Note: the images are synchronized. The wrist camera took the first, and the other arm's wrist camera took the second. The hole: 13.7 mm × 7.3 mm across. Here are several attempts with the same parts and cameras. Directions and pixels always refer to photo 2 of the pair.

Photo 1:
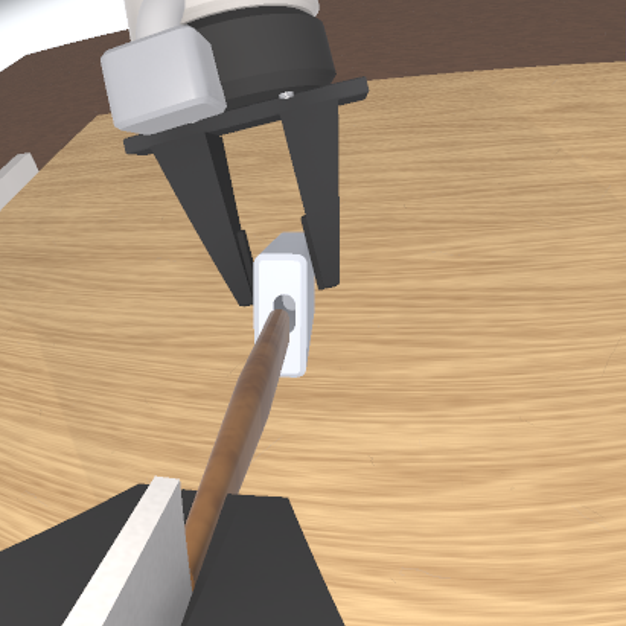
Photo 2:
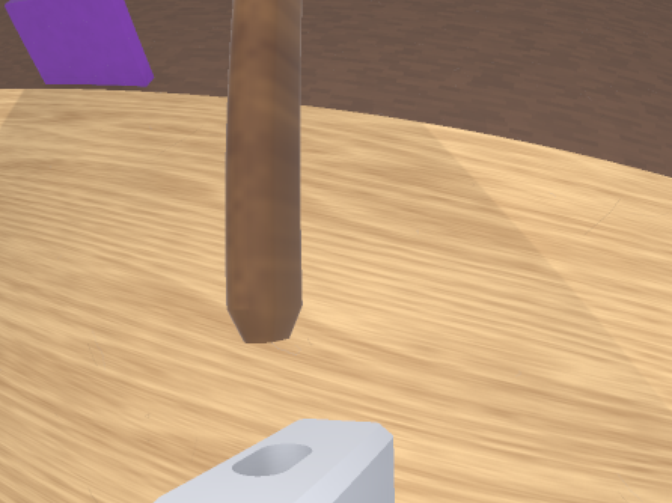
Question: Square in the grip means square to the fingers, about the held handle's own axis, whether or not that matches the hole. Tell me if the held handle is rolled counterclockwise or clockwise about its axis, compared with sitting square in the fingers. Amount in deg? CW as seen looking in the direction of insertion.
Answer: 0.0 degrees

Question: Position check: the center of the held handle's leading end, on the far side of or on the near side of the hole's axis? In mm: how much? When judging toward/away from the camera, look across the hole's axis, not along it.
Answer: 0.0 mm

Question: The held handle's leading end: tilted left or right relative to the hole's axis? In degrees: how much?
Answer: 0.0 degrees

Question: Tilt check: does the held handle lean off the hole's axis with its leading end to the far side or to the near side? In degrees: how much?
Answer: 0.0 degrees
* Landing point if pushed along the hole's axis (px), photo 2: (273, 458)

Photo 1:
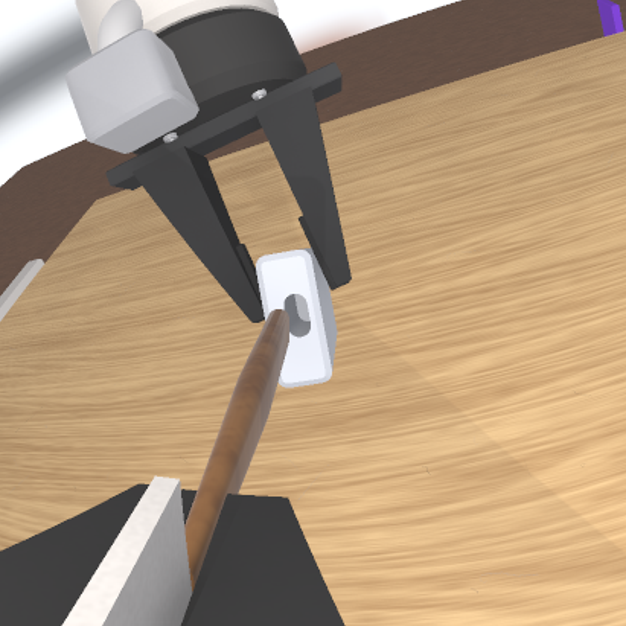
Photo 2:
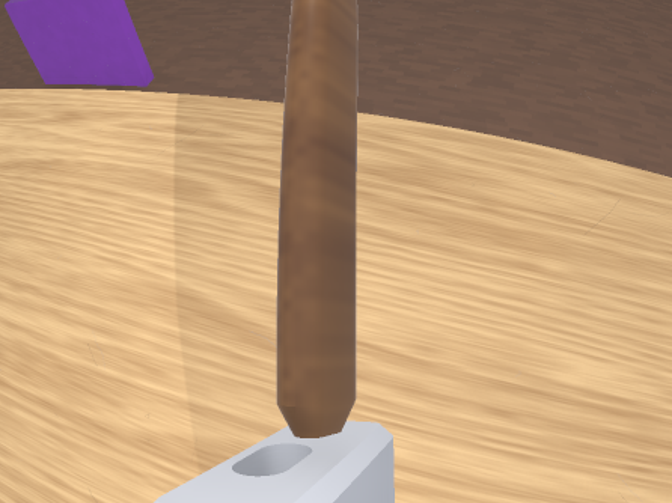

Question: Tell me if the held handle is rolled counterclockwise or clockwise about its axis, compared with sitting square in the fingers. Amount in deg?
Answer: 0.0 degrees

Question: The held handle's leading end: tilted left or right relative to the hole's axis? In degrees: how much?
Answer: Left, 2.3 degrees

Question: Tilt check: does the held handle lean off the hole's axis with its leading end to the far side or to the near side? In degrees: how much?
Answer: Near side, 6.0 degrees
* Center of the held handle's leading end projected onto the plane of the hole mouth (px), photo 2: (319, 457)
